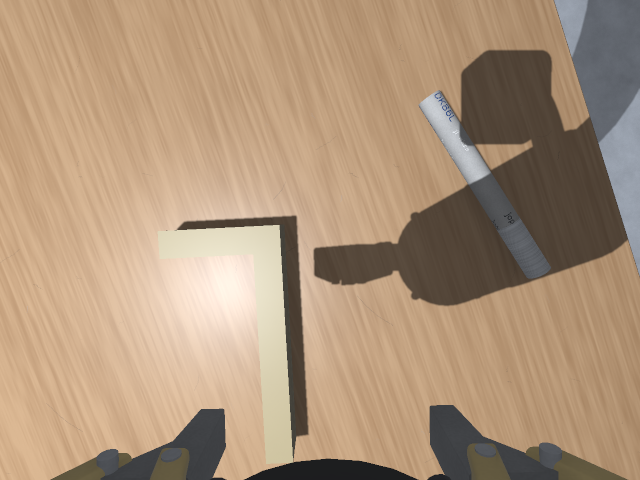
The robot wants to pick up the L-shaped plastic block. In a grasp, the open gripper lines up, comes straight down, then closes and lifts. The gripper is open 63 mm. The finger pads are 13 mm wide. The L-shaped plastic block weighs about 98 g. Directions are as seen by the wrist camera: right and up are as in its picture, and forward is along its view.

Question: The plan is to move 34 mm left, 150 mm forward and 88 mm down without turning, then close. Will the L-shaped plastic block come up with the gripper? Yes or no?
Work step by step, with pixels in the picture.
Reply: Open fingertips: (232, 443) and (319, 441)
Their height above the table: 4 mm
Way in: clear.
The fingers overlap it by 25 mm from their tips.
Width at the pads: 17 mm
Once gripped, the pads press on it head-on.
Weight: about 98 g
Center of mass: (258, 312), 96 mm horizontally from the middle of where it's gripped
The pads can hold that.
Answer: Yes
